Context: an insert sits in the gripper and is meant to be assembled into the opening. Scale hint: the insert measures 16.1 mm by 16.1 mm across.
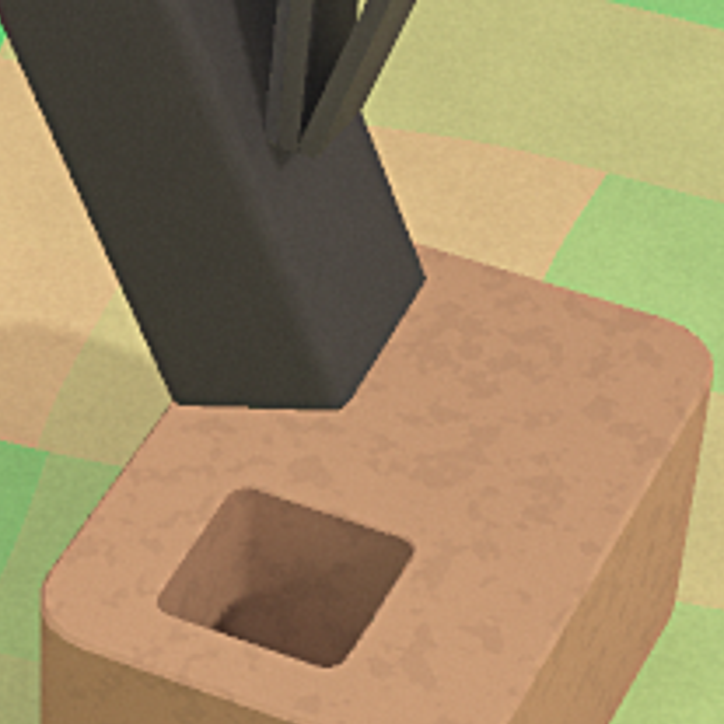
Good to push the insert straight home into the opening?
No. Swing the insert's tail end 21° right and 3° towards the camera, pivoting on its tip. Then push it straight in.
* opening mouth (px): [285, 573]
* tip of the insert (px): [300, 343]
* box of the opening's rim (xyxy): [149, 480, 420, 671]
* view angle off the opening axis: 46°
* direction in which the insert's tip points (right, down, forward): [0.39, 0.67, 0.63]
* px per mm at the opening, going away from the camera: 8.5
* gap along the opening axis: 24.5 mm
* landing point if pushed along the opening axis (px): [287, 573]
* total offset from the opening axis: 0.1 mm
